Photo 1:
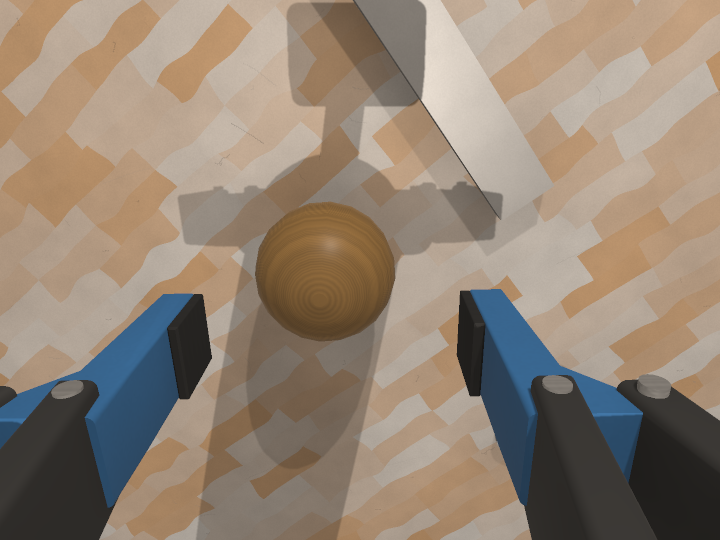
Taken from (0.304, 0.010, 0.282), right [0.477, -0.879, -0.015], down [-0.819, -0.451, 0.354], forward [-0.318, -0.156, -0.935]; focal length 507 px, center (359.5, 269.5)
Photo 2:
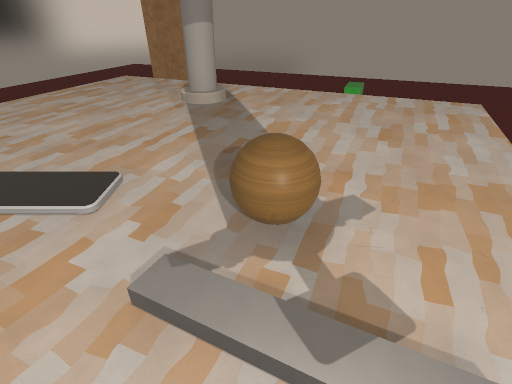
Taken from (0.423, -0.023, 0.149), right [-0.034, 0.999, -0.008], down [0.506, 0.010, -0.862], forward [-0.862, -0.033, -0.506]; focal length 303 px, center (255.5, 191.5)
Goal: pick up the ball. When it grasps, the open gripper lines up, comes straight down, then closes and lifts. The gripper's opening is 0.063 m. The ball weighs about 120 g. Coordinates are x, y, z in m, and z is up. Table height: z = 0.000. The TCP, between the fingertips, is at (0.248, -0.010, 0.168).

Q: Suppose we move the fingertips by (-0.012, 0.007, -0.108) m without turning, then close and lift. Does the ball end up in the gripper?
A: No

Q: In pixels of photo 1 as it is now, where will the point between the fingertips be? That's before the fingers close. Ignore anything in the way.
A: (322, 231)
